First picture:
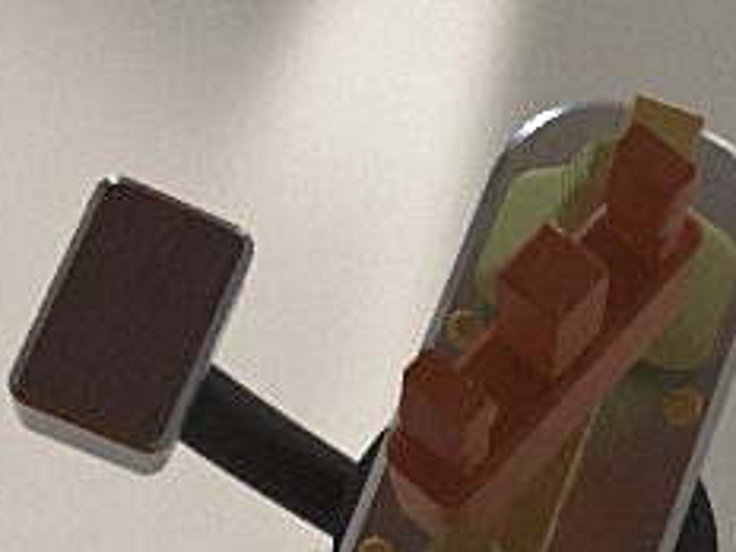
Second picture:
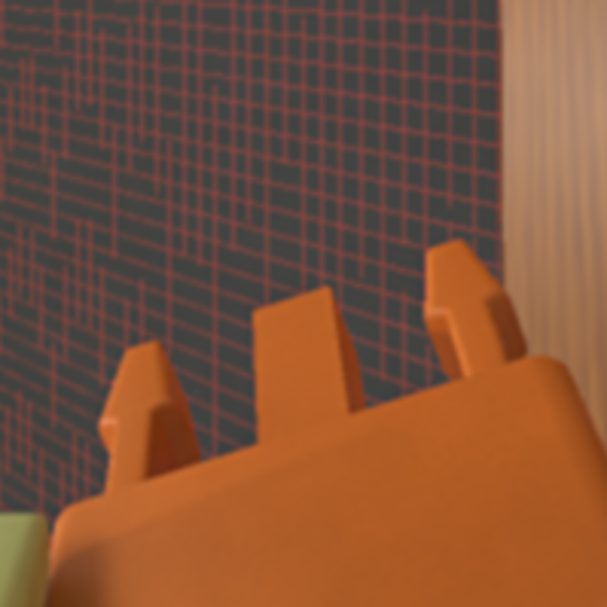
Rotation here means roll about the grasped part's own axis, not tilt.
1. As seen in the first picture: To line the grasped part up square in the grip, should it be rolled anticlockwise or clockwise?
Anticlockwise

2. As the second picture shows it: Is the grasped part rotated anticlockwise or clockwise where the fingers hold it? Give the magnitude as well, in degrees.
20.8° anticlockwise

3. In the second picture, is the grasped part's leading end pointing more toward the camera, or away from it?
Away

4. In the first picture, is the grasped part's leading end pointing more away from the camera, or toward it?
Toward
